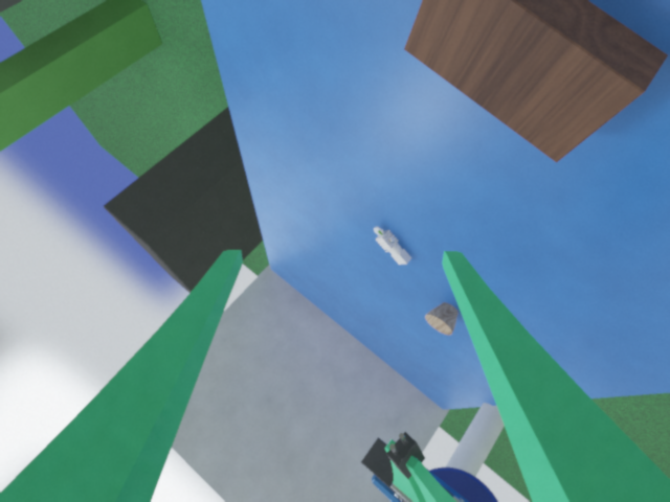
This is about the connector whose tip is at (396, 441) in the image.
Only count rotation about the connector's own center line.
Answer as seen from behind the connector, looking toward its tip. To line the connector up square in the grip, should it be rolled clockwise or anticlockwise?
Clockwise
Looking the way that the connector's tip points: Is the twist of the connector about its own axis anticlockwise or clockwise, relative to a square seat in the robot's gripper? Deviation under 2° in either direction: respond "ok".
Anticlockwise
